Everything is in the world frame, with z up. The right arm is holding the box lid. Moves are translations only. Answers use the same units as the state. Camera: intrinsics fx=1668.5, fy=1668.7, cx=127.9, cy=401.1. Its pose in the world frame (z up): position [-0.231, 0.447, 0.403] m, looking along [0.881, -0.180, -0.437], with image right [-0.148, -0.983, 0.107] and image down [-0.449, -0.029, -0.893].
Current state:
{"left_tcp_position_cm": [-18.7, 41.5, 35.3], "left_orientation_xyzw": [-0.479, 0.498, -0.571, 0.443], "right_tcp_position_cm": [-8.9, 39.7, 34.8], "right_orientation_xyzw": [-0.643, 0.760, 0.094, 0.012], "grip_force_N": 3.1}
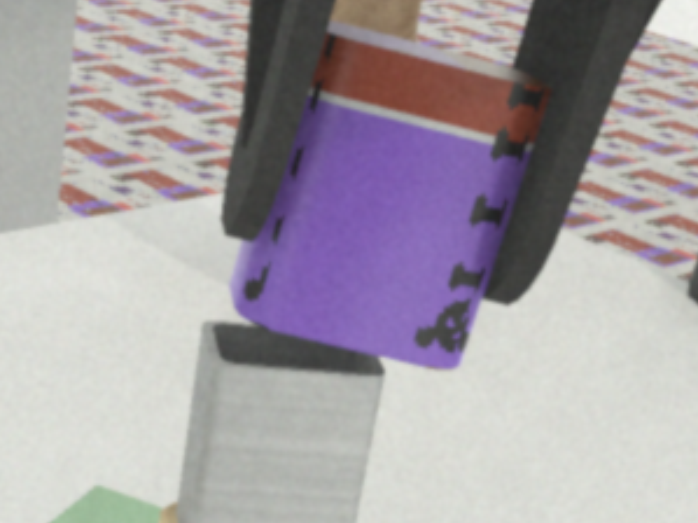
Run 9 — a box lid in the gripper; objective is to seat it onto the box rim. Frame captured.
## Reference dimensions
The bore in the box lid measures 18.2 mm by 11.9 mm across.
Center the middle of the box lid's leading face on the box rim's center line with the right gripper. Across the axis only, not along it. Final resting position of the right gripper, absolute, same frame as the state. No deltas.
[-8.9, 40.2, 34.8]
